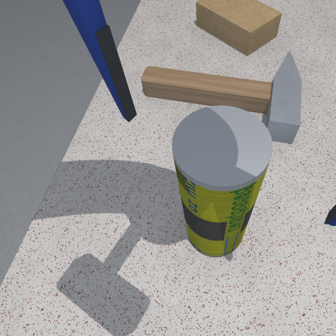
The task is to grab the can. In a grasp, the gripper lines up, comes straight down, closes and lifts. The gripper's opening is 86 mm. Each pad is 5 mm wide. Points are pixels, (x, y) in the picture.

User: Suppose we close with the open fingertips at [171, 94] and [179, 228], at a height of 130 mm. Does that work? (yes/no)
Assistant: no
